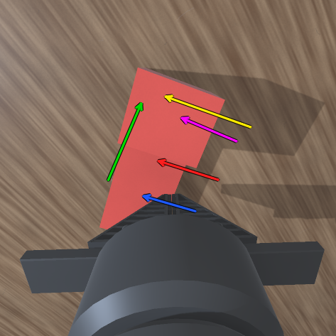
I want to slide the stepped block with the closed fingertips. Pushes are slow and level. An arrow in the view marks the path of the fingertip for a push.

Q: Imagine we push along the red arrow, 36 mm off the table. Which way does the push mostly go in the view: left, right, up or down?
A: left

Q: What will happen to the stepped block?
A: It slides along with almost no turn.
